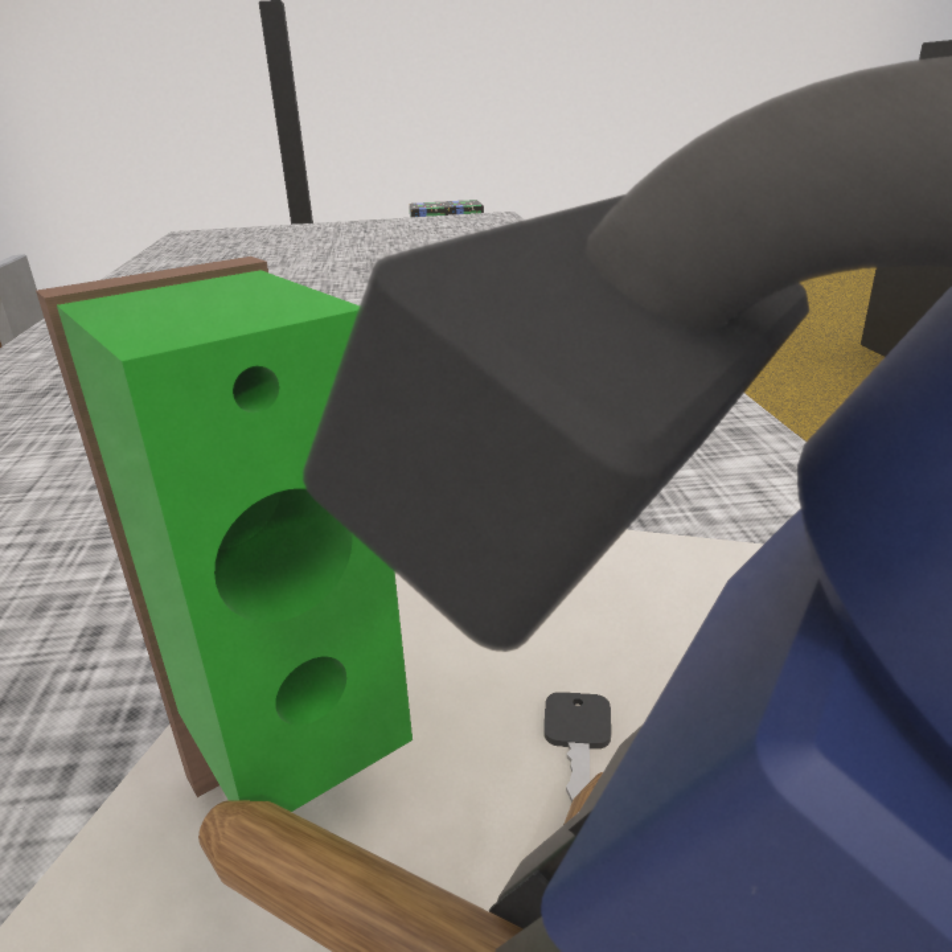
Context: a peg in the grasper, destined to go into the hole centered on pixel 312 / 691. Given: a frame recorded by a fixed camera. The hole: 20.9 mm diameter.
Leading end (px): (219, 825)
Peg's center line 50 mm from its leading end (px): (363, 906)
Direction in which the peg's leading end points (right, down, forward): [-0.83, -0.10, 0.55]
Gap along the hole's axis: 2.4 mm
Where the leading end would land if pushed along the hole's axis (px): (216, 819)
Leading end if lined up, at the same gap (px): (316, 696)

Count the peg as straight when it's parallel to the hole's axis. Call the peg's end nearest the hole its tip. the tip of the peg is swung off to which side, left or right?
left

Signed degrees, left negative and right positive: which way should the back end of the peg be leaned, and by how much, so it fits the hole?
-20.9°

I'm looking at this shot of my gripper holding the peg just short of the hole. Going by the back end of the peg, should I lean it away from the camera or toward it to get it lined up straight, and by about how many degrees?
Away from the camera, 2.9°

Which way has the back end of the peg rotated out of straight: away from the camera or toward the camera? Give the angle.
Toward the camera, 2.9°

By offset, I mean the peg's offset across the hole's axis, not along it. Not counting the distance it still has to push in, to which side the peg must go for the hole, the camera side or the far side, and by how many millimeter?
To the camera side, 17.3 mm.

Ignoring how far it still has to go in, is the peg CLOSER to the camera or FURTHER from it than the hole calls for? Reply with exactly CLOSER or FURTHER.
FURTHER
